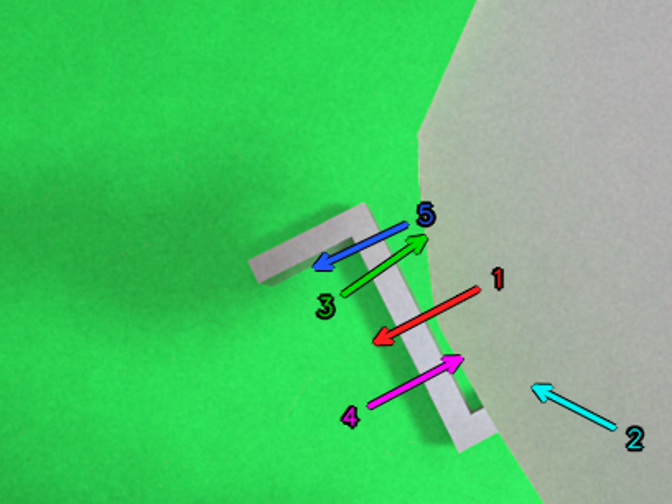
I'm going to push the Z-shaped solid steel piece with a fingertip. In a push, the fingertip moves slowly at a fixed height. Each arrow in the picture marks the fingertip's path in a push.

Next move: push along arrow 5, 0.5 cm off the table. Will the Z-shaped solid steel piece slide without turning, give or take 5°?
No.
